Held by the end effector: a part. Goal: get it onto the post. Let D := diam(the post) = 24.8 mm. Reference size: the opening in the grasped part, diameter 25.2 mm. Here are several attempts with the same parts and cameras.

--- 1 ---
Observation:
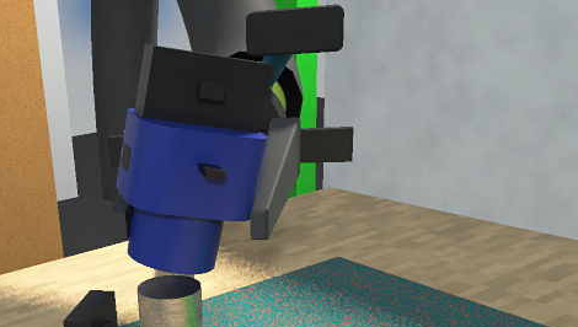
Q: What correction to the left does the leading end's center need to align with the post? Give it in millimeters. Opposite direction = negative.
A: +1.3
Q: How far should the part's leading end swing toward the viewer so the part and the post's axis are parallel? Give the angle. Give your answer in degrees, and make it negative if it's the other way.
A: -2
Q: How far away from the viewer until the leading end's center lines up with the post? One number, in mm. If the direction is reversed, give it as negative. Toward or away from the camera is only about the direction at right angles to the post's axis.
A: -5.6
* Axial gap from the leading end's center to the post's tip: 9.5 mm

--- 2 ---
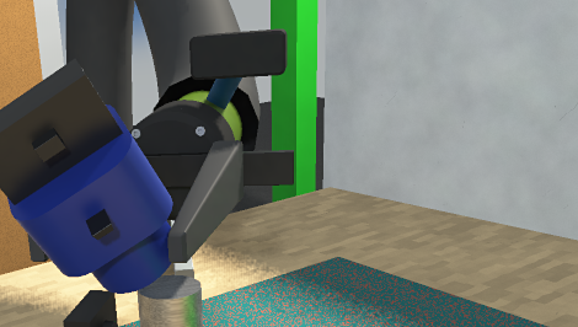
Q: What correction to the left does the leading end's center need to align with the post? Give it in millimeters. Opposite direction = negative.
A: -11.3
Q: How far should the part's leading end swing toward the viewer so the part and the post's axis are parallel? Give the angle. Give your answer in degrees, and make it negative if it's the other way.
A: +24
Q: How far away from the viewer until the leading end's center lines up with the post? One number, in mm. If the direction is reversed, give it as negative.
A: -3.1
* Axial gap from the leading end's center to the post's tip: 11.4 mm

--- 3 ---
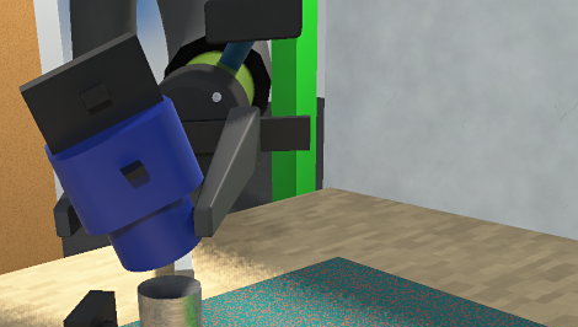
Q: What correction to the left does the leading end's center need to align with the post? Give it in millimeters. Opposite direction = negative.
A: -1.5
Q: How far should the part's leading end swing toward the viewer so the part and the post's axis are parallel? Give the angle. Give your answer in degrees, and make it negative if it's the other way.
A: +6
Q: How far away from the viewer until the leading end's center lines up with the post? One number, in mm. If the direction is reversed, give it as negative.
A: -7.0
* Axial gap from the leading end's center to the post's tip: 13.9 mm
